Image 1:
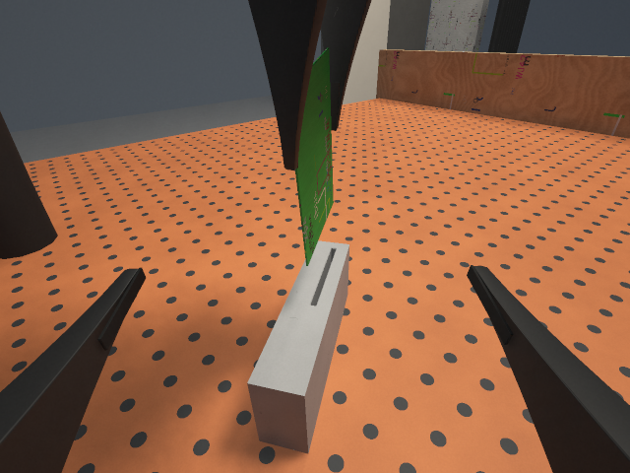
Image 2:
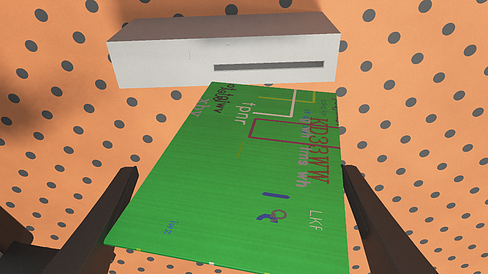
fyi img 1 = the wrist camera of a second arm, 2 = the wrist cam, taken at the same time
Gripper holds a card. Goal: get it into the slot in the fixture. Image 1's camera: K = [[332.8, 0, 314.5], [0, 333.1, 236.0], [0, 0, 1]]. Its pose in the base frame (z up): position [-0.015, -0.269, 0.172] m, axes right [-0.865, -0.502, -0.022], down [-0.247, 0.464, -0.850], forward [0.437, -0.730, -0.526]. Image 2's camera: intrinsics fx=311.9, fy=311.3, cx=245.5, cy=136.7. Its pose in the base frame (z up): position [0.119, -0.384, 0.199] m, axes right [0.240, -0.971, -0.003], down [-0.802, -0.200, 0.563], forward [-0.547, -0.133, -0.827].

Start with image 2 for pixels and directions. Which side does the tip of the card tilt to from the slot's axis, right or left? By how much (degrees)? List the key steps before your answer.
Tip at x=272, y=87
50 mm back along its center line: x=250, y=159
If it were straight, that would be at x=283, y=159
The difference has a component of 32.5 px left
At about 3.31 px/mm, that's 32.5 / 3.31 = 9.8 mm
Its back end leans asin(9.8 / 50) = 11° that way, so its tip points right
Answer: 11° right

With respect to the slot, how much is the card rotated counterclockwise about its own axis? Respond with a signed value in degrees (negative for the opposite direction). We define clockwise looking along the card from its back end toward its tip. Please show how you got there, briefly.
Across its tip, its midline runs from x=214, y=82 to x=332, y=93
Matched to the slot, that would run from x=215, y=84 to x=333, y=91
So it's rolled about 2° clockwise
Answer: -2

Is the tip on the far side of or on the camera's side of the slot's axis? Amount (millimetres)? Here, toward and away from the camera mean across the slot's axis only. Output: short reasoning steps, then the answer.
Image 2: tip at x=272, y=87, slot at x=268, y=66
Image 1: tip at x=321, y=231, slot at x=324, y=273
Let g be the gap along the axis, d the offset away from image 2's camera, and s the offset to the right in image 2
s ≈ 0.1 mm
In image 2 it looks 9.3 mm out along the axis: 0.37 g + 0.93 d = 9.3
In image 1 it looks 23.4 mm out along the axis: 0.79 g - 0.05 d + 0.61 s = 23.4
Solving: g = 29.4 mm, d = -1.7 mm
Answer: 1.7 mm to the camera's side
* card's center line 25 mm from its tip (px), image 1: x=318, y=195
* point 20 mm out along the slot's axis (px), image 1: x=324, y=245
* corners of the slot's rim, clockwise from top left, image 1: x=331, y=247, x=336, y=248, x=316, y=305, x=310, y=304
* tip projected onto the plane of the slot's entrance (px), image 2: x=268, y=62
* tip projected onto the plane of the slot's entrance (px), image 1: x=321, y=273

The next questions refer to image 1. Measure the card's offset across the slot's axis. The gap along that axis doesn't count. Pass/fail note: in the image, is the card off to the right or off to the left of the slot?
Off to the left

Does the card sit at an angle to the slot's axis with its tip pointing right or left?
right

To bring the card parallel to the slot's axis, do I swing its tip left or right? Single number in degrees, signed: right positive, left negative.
-2
